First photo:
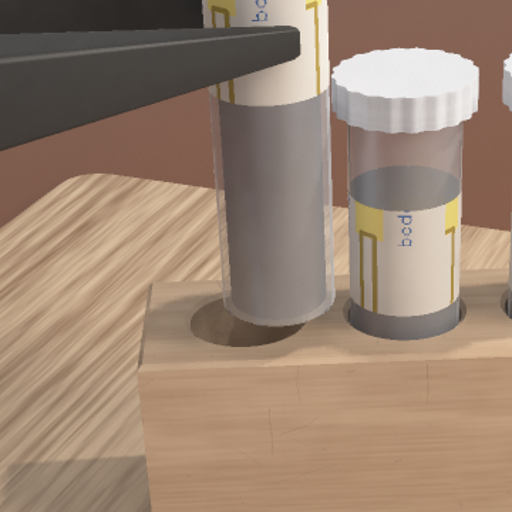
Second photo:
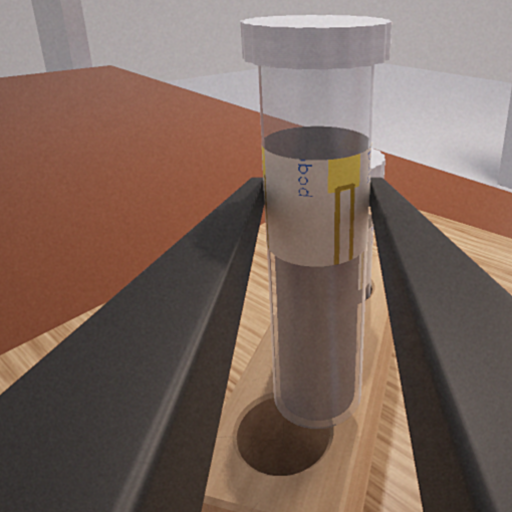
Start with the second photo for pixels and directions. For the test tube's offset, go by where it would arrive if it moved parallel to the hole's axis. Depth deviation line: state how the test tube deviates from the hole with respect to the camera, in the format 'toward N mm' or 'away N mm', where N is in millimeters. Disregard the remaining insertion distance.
away 5 mm
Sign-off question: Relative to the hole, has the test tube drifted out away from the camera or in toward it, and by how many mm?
Out away from the camera, 5 mm
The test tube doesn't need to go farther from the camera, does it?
No, it doesn't.
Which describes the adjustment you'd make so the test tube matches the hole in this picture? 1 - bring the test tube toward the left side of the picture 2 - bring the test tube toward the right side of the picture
1
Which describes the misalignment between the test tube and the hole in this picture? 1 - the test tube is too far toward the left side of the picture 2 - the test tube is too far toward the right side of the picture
2
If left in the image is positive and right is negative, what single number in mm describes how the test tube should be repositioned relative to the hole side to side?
+11 mm
